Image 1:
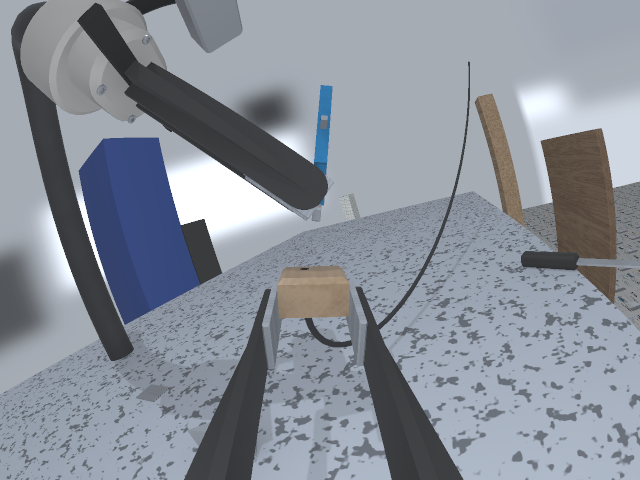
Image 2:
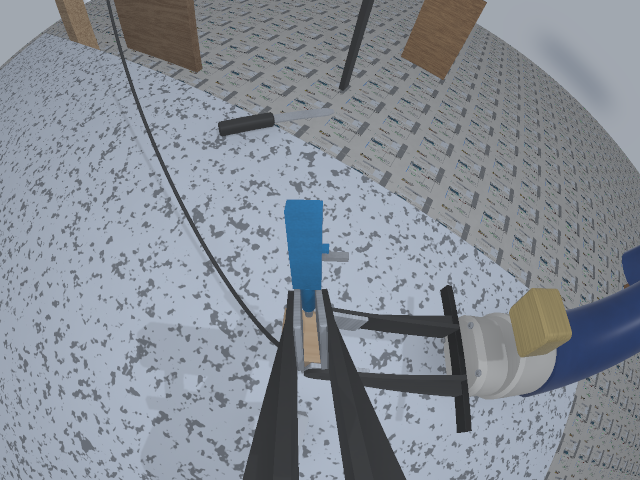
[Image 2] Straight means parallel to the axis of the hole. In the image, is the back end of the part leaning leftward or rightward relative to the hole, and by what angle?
Leftward, 11.2°

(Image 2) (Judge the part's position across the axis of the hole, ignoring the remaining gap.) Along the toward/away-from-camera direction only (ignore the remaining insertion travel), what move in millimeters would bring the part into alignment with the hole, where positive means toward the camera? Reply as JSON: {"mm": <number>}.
{"mm": 6.0}

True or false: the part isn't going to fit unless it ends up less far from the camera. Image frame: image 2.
True

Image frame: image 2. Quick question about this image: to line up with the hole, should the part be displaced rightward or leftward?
It should be displaced leftward.

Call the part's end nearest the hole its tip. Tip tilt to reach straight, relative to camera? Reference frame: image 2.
3.2° away from the camera.
